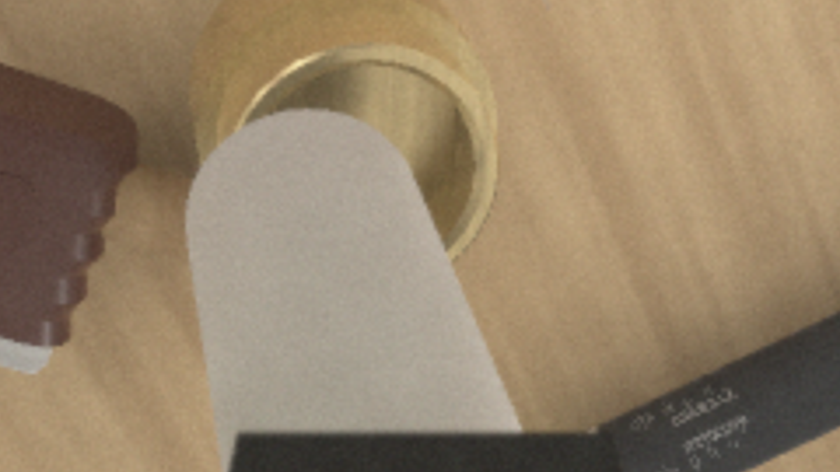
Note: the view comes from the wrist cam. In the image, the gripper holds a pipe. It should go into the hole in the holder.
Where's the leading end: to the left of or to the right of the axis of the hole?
Left

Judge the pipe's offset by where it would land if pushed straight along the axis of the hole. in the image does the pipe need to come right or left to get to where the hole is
right

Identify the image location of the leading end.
(303, 219)

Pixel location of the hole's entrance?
(364, 176)

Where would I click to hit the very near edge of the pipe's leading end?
(268, 115)

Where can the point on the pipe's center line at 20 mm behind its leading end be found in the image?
(330, 310)

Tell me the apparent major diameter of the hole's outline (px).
229

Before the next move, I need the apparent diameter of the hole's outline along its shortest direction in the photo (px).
208

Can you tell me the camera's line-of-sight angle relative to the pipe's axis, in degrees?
25

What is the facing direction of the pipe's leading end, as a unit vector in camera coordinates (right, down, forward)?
[-0.19, -0.43, 0.88]

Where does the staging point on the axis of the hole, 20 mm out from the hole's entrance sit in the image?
(395, 258)

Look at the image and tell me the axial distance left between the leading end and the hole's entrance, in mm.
9.5

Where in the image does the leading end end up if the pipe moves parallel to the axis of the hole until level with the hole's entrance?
(293, 181)
